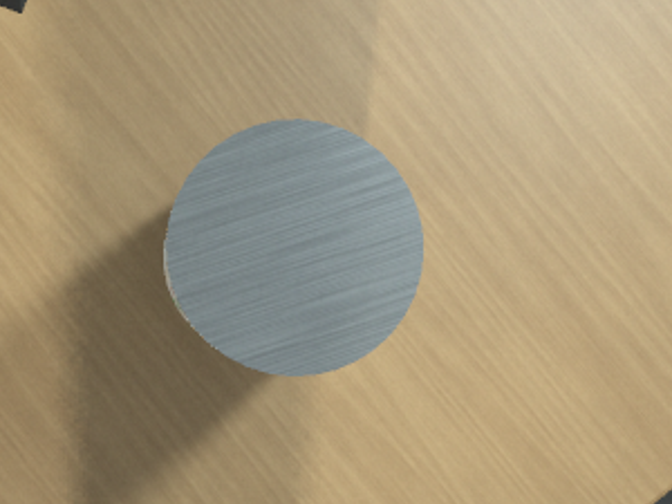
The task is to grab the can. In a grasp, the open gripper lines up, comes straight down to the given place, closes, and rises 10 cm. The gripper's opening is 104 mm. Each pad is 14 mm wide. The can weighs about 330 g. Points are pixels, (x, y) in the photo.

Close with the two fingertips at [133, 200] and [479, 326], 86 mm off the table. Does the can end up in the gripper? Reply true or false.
true
